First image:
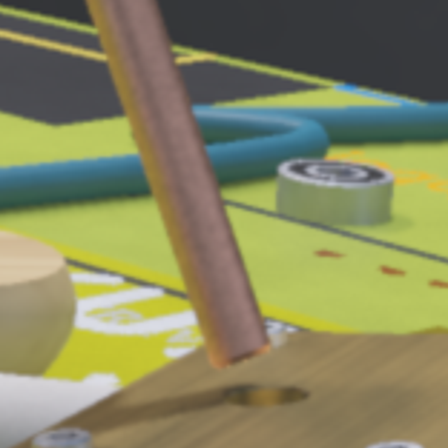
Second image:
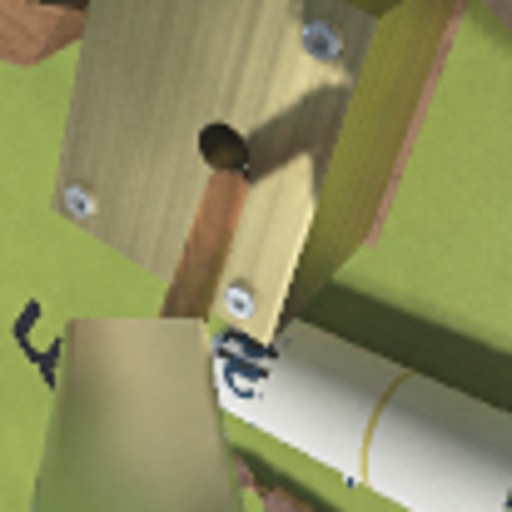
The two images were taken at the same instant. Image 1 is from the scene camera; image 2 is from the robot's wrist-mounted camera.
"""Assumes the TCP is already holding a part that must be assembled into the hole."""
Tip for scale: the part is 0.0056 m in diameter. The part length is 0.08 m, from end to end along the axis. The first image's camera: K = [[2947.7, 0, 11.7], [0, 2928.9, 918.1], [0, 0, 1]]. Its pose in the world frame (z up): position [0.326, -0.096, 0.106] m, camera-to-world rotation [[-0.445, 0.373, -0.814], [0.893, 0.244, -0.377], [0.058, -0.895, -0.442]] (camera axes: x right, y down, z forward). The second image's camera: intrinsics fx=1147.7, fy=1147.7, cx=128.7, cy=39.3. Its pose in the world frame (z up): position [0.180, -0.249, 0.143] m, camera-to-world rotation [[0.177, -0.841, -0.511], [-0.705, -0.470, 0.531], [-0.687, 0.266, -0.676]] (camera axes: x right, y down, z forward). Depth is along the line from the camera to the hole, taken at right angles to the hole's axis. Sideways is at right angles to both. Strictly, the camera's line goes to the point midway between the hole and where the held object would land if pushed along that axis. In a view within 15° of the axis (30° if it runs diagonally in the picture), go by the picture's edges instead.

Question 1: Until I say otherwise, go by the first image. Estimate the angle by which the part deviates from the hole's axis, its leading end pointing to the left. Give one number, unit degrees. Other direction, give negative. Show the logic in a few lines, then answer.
Leading end at [243, 360]
20 mm back along its center line: [168, 139]
If it were straight, that would be at [233, 127]
The difference has a component of 65.8 px to the left
At about 11.73 px/mm, that's 65.8 / 11.73 = 5.6 mm
Its back end leans asin(5.6 / 20) = 16° that way, so its leading end points to the right
=> -16
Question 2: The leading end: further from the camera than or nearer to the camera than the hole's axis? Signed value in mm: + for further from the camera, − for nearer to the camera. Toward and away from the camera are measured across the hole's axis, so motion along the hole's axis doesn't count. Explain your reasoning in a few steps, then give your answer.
The first image: leading end at [243, 360], hole at [266, 396]
The second image: leading end at [229, 184], hole at [223, 148]
Let g be the gap along the axis, d the offset away from the first image's camera, and s the offset to the right in the first image
s ≈ -1.8 mm
In the first image it looks 3.2 mm out along the axis: 0.98 g + 0.22 d = 3.2
In the second image it looks 4.1 mm across the axis (down is positive): 0.79 d - 0.62 s = 4.1
Solving: g = 2.4 mm, d = 3.8 mm
=> 3.8
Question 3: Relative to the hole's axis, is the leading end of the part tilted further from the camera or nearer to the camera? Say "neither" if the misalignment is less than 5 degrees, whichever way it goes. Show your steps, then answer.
If it were straight, the part would be seen about 78° from end-on
It's seen about 90° from end-on
Its back end leans 90 - 78 = 12° further from the camera, so its leading end points nearer to the camera
=> nearer
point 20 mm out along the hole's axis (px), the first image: [256, 161]
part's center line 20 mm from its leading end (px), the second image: [192, 290]
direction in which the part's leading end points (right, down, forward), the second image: [0.28, -0.52, 0.80]
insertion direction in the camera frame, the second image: [0.58, -0.33, 0.75]
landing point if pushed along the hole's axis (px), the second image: [238, 176]
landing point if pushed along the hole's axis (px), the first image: [244, 387]
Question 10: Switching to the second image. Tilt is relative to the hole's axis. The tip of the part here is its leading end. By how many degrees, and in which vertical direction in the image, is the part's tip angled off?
20° up
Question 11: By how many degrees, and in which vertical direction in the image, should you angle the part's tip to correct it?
20° down
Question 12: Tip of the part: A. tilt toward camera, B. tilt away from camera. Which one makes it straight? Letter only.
A
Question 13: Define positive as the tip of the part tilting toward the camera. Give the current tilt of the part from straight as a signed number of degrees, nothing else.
-5
